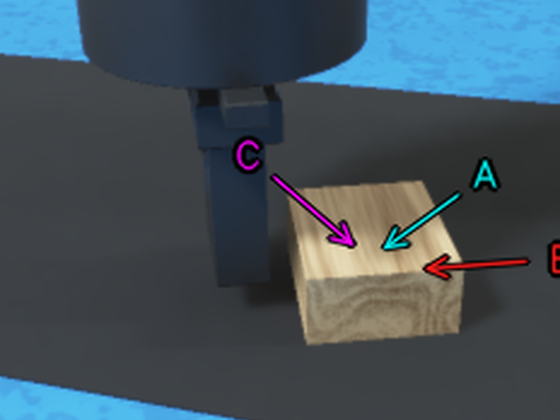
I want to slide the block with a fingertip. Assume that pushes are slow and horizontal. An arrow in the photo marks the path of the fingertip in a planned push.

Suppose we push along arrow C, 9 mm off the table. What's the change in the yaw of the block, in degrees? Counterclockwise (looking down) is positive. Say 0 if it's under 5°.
0
